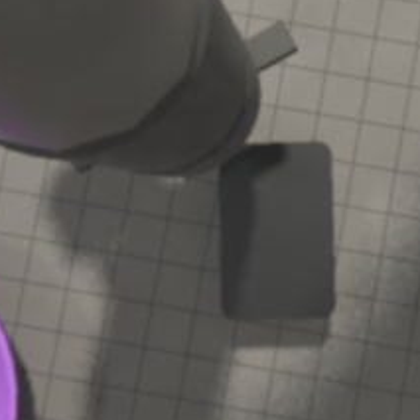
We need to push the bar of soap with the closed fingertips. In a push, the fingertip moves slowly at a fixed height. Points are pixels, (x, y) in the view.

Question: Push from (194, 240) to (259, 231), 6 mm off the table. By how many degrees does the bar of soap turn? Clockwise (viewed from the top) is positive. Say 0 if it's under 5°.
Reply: 0
